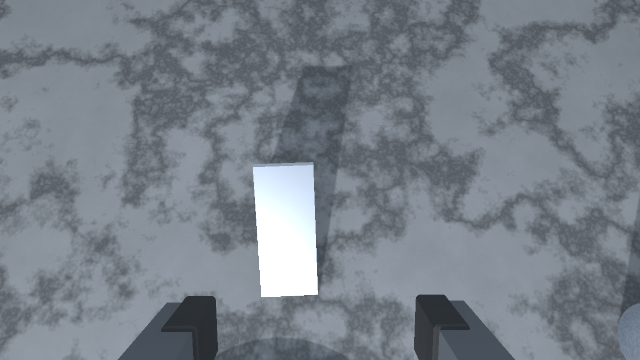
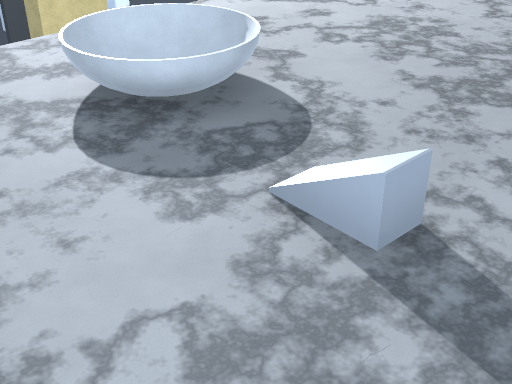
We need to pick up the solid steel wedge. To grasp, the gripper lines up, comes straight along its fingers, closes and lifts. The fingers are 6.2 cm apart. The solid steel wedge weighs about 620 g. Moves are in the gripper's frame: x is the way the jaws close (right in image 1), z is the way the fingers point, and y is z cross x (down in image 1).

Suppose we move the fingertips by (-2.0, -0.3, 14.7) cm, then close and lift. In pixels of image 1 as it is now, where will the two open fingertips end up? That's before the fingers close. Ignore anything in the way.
(245, 209) and (331, 209)

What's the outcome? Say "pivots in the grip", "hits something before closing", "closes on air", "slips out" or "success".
success

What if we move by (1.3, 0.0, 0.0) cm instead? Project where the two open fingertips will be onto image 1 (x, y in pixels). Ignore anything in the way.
(257, 324) and (454, 322)

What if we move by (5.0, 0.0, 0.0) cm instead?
(377, 323) and (572, 321)
